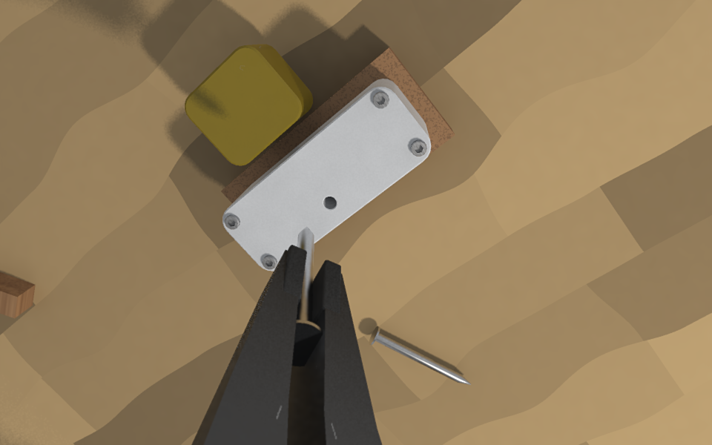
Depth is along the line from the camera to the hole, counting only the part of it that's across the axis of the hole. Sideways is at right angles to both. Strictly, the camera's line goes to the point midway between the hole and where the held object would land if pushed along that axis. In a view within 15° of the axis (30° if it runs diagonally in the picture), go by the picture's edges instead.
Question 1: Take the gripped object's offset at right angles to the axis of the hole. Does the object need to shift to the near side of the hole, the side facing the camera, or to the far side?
far
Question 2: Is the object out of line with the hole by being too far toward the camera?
Yes
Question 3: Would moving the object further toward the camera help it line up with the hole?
No
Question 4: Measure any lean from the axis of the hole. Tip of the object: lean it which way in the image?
Right
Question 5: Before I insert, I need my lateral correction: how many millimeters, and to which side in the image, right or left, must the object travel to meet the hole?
4 mm, right
